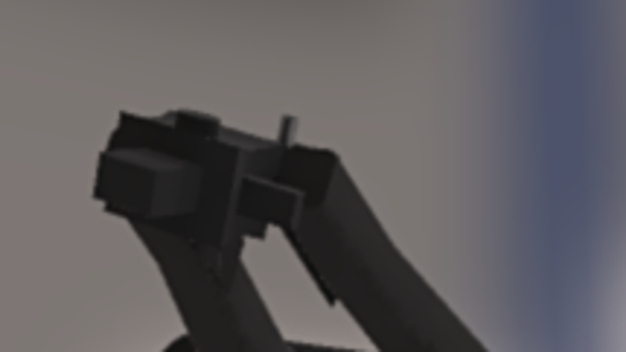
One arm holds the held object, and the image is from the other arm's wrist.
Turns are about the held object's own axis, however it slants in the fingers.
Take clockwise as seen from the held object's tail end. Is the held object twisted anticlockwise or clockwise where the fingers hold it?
Anticlockwise
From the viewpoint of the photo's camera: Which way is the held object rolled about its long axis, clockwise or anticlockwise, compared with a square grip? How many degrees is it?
Clockwise, 10°
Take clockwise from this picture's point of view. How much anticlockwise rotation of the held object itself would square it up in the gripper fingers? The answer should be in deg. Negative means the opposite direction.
10
